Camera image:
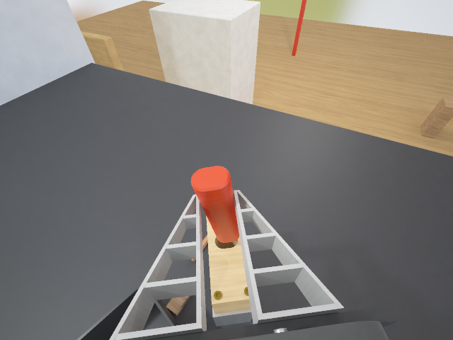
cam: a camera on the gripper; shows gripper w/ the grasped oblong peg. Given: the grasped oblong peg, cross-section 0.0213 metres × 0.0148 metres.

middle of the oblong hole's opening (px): (226, 240)
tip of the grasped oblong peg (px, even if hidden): (228, 234)
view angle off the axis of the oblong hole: 24°
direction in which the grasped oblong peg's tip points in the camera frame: [0.10, 0.54, 0.83]
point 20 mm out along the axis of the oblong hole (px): (225, 230)
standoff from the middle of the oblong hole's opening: 1.2 cm
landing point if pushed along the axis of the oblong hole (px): (228, 240)
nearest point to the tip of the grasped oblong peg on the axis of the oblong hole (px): (226, 234)
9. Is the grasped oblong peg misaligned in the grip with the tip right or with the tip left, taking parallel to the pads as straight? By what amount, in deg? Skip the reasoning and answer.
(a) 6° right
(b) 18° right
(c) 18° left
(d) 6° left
a
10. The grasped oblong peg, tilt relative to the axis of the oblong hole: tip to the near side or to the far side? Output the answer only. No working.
far side
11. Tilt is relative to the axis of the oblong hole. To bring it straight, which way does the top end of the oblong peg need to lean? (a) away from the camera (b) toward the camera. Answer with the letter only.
a
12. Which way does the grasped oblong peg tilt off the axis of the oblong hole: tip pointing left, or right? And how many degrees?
right, 5°
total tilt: 10°
